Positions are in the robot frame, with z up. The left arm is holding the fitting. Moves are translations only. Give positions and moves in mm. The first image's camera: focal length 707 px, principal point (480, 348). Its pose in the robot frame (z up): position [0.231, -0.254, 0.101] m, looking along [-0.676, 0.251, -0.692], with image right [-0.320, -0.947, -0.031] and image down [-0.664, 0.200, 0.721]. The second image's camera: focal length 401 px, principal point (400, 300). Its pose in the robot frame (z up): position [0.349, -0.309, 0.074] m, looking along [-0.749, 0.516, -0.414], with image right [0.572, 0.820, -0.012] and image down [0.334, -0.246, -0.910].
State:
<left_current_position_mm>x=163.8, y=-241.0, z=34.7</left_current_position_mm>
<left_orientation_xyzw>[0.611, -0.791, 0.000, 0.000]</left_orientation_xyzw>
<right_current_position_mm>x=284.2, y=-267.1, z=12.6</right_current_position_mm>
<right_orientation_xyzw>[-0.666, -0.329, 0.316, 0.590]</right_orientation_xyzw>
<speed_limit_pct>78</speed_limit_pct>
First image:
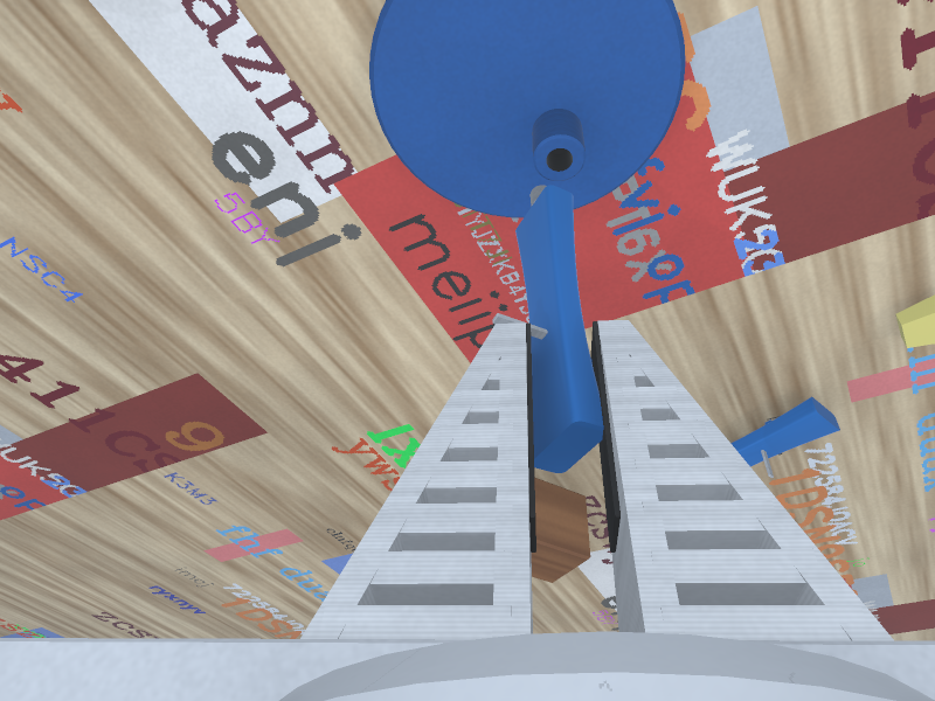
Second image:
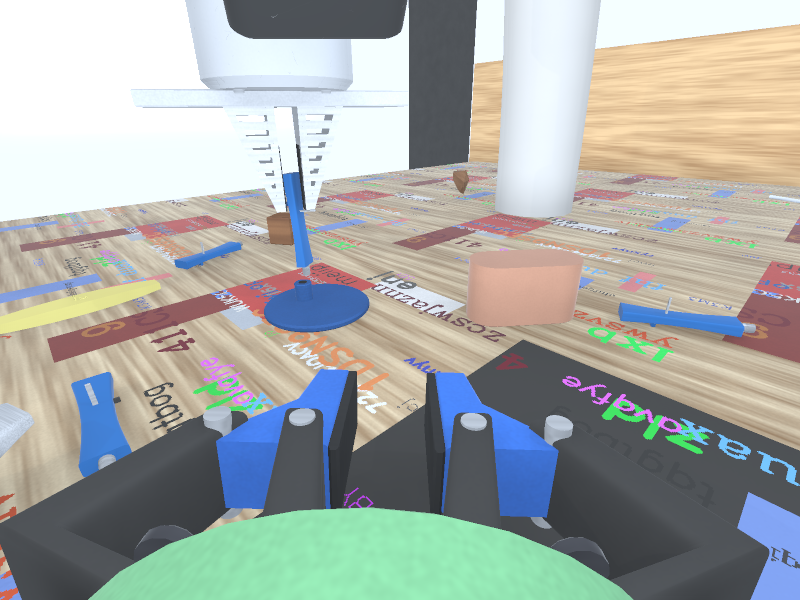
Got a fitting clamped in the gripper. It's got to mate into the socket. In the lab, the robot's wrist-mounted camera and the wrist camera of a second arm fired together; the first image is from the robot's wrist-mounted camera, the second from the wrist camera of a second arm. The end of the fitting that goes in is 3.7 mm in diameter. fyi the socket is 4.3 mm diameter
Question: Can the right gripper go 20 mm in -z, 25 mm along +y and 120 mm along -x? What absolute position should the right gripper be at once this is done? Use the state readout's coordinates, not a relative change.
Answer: x=164.2, y=-242.1, z=-7.4
